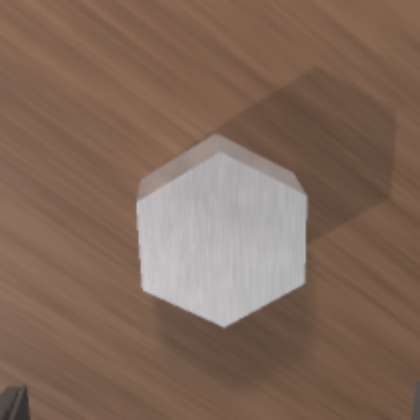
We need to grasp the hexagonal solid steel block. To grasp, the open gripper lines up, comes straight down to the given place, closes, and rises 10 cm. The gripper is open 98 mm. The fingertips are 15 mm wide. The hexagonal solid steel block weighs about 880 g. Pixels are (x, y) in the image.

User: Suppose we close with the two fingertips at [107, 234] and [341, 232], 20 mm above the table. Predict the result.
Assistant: It's held firmly, and lifts cleanly.
